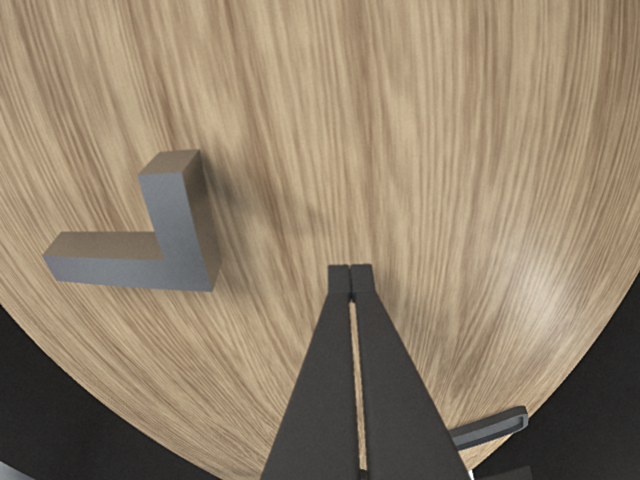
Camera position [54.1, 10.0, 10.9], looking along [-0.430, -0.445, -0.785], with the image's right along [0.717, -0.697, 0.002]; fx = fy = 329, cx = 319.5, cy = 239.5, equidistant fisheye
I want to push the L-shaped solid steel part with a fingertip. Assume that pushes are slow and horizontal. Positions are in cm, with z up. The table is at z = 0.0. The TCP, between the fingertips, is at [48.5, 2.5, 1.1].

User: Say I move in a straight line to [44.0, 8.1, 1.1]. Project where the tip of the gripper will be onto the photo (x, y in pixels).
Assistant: [178, 253]

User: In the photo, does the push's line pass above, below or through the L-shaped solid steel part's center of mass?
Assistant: Through it

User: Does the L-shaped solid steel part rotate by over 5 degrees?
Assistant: No

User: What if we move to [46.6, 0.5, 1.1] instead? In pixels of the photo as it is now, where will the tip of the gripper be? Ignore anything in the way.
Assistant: [347, 312]

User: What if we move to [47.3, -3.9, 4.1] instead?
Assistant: [419, 391]
